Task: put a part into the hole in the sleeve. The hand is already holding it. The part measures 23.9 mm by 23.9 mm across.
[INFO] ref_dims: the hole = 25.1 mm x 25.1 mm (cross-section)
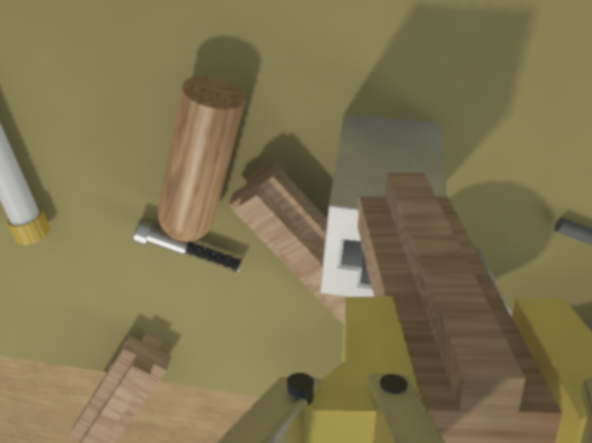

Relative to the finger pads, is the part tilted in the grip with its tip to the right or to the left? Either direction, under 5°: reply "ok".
ok
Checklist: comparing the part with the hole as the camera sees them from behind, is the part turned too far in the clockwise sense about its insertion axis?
No
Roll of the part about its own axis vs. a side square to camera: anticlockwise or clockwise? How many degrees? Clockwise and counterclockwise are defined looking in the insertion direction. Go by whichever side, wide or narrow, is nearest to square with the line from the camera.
23° clockwise
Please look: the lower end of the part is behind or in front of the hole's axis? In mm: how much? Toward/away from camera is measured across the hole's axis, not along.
32.5 mm in front
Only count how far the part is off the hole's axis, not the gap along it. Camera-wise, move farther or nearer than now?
Farther
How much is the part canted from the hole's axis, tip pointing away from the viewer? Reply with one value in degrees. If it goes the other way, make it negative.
9
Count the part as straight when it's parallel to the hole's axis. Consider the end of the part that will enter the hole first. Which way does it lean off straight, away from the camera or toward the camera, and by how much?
Away from the camera, 9°
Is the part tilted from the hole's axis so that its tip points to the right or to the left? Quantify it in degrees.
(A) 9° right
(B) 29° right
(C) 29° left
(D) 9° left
D
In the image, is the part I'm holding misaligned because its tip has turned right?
No
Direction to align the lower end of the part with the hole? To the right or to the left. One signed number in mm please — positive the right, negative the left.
-5.6
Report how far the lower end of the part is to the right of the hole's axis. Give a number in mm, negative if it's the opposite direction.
5.6
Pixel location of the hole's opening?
(380, 258)
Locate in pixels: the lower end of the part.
(401, 212)
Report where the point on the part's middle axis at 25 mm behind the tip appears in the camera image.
(418, 255)
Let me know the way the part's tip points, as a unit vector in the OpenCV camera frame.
[0.07, -0.45, 0.89]
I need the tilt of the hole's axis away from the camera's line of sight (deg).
38
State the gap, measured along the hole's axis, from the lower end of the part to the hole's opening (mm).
20.0
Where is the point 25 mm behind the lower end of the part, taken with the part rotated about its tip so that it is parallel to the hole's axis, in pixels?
(400, 268)
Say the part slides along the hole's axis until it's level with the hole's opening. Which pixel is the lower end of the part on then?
(402, 174)
